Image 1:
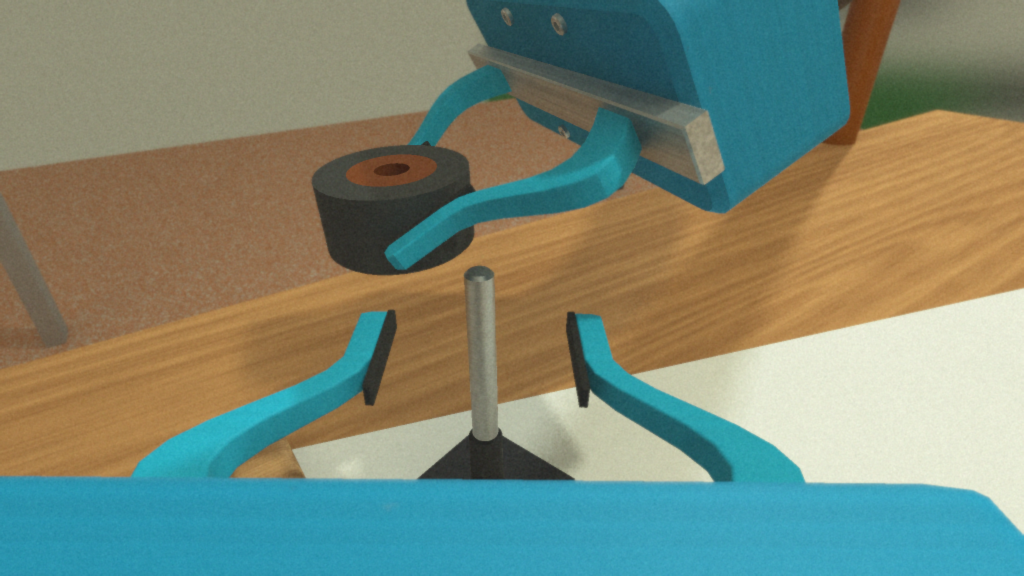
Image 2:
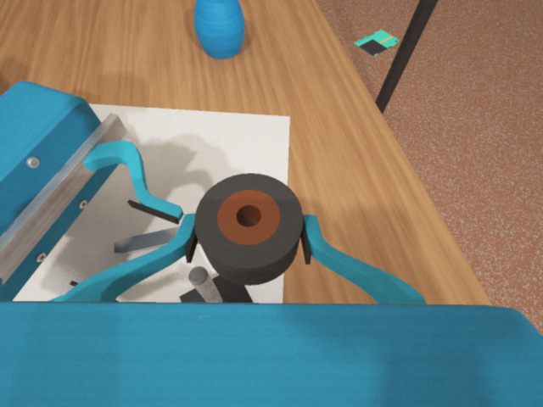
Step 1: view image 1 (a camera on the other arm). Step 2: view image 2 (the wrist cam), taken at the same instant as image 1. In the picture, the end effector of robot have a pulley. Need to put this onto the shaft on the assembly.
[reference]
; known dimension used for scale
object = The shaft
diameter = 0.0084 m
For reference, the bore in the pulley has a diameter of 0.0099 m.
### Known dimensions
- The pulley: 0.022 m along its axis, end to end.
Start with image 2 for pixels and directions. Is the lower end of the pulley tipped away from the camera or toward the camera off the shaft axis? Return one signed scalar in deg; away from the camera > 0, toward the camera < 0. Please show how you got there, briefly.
Lower end at (251, 239)
20 mm back along its center line: (248, 217)
If it were straight, that would be at (250, 219)
The difference has a component of 2.3 px away from the camera
At about 2.28 px/mm, that's 2.3 / 2.28 = 1.0 mm
Its rear end leans asin(1.0 / 20) = 3° that way, so its lower end points toward the camera
=> -3

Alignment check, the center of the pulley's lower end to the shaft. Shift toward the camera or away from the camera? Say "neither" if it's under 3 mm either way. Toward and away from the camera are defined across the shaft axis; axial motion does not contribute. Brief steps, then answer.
Image 2: lower end at (251, 239), shaft at (197, 274)
Image 1: lower end at (402, 239), shaft at (478, 271)
Let g be the gap along the axis, d the offset away from image 2's camera, and s the offset to the right in image 2
s ≈ 27.0 mm
In image 2 it looks -0.8 mm out along the axis: 0.33 g + 0.9 d - 0.29 s = -0.8
In image 1 it looks 10.2 mm out along the axis: 0.88 g - 0.29 d + 0.37 s = 10.2
Solving: g = 2.5 mm, d = 6.9 mm
=> toward
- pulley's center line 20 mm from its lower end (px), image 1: (392, 175)
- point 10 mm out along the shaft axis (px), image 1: (477, 237)
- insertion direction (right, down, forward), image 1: [0.01, 0.87, 0.49]
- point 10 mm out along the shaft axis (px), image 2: (193, 268)
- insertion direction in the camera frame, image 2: [-0.01, 0.51, 0.86]
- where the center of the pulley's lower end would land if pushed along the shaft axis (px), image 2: (251, 241)
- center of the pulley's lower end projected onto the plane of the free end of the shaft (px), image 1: (403, 246)
